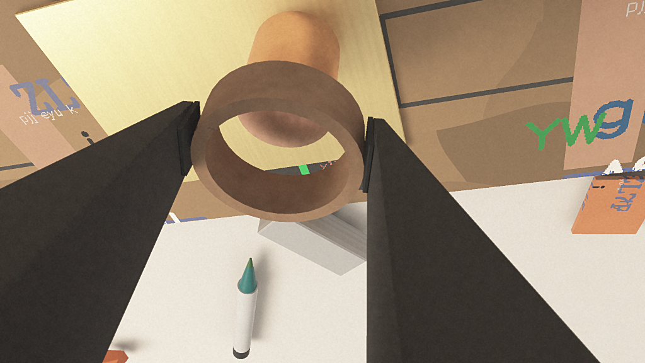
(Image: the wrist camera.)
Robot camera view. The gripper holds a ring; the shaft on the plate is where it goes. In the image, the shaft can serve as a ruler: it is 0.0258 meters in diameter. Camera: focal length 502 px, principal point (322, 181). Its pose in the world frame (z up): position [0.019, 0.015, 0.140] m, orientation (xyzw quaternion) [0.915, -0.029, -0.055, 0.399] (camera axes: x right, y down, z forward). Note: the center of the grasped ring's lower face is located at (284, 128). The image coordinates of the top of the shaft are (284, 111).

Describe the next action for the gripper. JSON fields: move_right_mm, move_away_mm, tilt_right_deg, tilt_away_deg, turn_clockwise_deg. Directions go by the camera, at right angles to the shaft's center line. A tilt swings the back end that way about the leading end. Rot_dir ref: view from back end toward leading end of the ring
{"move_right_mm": -0.9, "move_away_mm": 1.5, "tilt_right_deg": 0, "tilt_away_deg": 1, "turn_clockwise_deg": 0}
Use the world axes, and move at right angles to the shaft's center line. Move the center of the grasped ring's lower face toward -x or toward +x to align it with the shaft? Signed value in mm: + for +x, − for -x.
-1.3
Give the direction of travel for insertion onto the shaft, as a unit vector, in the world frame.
[0.00, 0.00, -1.00]
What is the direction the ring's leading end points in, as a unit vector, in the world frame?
[0.00, -0.01, -1.00]
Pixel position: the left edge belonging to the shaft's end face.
(235, 101)
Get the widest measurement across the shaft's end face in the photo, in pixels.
100 px
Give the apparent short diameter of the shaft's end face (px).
76 px
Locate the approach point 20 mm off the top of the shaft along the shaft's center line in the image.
(273, 166)
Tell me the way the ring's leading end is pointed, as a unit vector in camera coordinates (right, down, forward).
[0.08, -0.73, 0.68]
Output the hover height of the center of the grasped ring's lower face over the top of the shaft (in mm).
8.2 mm
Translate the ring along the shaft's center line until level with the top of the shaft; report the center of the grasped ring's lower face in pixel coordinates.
(288, 107)
